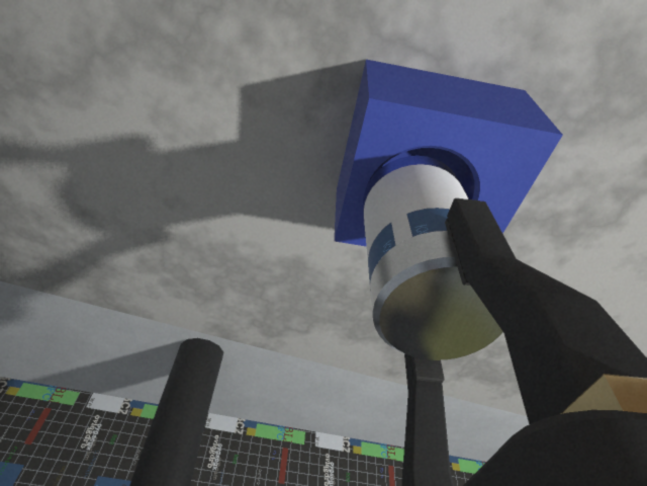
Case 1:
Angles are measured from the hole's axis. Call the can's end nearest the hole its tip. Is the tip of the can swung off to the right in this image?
No.
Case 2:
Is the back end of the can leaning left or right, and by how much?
Right, 3°
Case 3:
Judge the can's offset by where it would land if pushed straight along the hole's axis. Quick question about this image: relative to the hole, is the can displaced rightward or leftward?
It's displaced leftward.
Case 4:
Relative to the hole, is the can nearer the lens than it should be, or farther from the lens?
Nearer
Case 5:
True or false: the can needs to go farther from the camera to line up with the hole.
True
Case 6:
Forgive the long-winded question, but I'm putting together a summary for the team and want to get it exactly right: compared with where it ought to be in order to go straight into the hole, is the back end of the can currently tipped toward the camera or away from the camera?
Toward
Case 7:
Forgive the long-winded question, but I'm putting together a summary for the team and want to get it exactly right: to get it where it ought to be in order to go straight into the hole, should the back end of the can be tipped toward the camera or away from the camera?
Away
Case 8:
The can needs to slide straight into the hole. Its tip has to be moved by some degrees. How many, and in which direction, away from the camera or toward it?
6 degrees, toward the camera.
